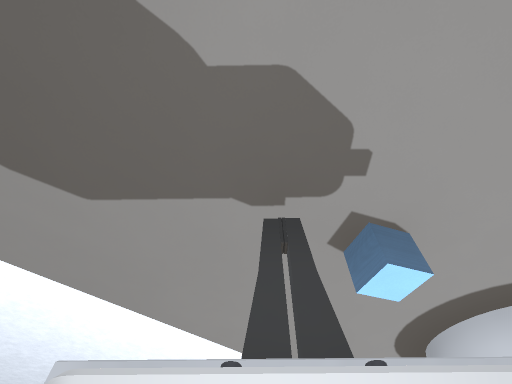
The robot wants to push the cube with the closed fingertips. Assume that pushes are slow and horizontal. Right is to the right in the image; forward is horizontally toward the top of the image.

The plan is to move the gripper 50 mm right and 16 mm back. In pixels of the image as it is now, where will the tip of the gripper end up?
(381, 246)

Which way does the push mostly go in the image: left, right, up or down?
right

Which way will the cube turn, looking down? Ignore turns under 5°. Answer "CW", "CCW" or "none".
CW

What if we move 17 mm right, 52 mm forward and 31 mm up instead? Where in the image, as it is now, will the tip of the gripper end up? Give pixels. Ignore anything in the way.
(378, 160)

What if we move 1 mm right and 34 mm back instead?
(279, 268)

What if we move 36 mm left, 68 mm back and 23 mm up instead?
(210, 341)
